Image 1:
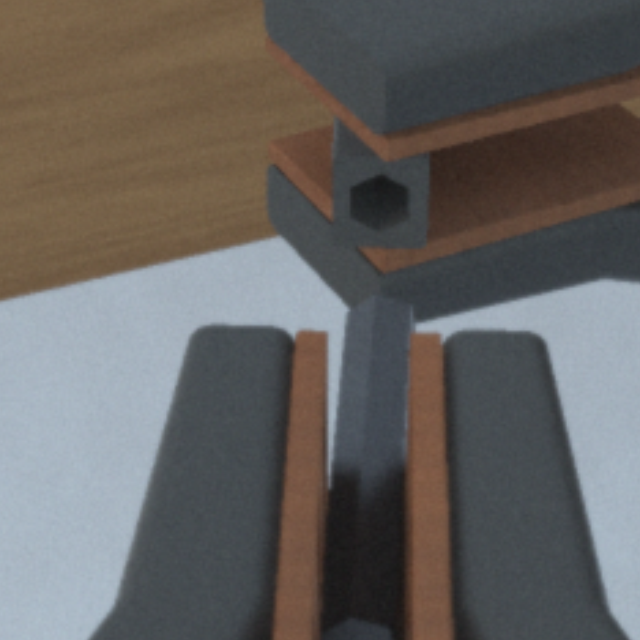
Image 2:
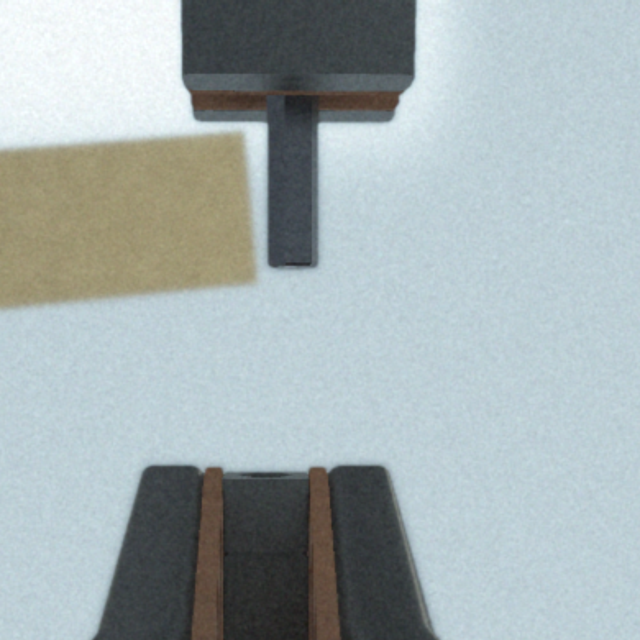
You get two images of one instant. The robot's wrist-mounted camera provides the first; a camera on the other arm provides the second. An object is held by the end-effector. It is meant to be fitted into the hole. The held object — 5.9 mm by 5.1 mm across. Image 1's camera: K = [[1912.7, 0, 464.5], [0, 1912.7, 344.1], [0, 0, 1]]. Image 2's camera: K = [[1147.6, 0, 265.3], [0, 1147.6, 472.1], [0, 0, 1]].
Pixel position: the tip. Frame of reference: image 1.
[382, 321]
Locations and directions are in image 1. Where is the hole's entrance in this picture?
[380, 203]
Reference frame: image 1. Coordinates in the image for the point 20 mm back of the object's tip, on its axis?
[370, 483]
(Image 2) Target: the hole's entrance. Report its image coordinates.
[265, 474]
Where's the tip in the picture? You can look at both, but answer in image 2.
[293, 268]
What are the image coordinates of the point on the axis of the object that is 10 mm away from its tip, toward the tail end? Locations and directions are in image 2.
[293, 176]
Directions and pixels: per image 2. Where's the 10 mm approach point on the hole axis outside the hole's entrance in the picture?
[265, 385]
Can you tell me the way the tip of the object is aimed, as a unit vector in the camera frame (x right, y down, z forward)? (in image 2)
[0.00, 1.00, 0.07]
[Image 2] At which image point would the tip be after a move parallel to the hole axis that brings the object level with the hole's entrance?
[292, 474]
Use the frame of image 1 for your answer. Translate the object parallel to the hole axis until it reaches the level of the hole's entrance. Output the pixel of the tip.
[383, 174]
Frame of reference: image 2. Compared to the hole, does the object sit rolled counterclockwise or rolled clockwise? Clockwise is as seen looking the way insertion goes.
counterclockwise
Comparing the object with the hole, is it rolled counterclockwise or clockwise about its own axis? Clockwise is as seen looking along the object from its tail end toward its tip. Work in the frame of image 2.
counterclockwise
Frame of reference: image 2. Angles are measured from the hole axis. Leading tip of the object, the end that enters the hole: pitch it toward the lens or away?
Away
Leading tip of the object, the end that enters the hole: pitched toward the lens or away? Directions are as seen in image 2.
Toward the lens
